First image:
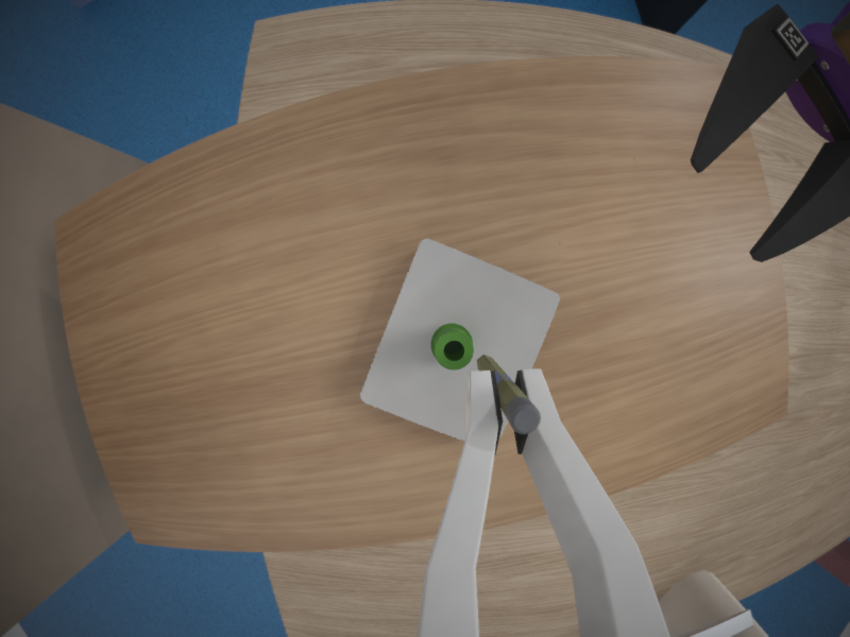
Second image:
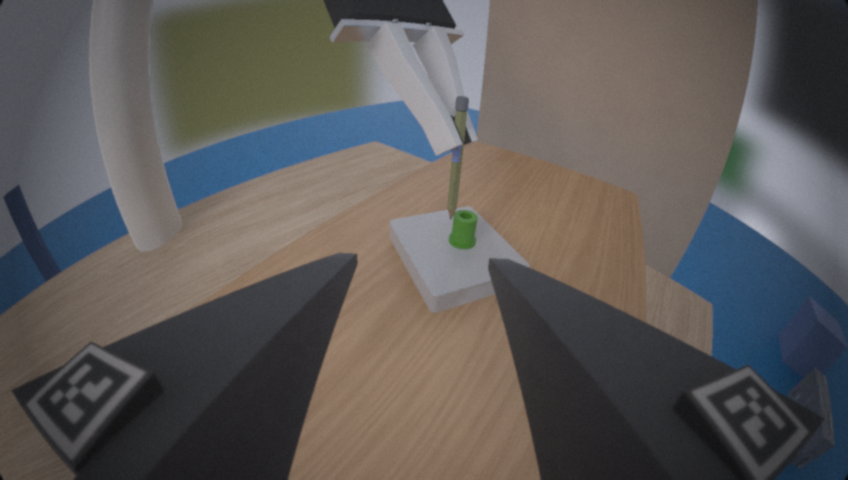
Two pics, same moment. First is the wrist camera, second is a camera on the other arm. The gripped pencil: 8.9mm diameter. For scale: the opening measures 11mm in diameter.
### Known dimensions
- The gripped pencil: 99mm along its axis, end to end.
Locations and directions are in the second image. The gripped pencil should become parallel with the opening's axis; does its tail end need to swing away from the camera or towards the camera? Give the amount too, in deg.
0°
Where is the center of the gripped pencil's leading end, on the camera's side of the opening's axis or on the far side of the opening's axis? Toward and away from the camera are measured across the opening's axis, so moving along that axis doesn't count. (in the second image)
Camera's side
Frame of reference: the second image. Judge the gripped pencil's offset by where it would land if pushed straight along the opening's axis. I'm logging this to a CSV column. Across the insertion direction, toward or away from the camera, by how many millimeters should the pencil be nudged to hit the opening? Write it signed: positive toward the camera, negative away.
-9
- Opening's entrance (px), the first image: (454, 350)
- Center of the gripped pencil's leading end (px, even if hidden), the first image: (481, 358)
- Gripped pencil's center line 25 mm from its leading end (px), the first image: (488, 368)
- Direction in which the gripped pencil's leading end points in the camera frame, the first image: [0.02, -0.07, 1.00]
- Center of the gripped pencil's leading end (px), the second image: (450, 219)
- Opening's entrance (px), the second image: (465, 215)
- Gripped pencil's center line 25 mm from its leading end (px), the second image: (453, 192)
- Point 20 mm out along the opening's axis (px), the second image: (468, 194)
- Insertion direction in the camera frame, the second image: [-0.05, 0.81, 0.59]
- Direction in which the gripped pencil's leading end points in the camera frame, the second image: [-0.04, 0.81, 0.59]
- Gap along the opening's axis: 0 mm
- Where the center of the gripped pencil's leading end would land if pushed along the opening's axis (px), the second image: (450, 219)
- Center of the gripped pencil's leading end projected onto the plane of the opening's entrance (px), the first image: (481, 358)
